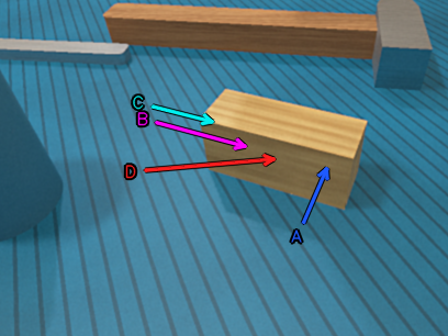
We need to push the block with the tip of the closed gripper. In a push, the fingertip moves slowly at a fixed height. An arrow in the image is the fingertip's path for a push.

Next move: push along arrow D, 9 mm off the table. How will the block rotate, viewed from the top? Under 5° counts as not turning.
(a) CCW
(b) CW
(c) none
b
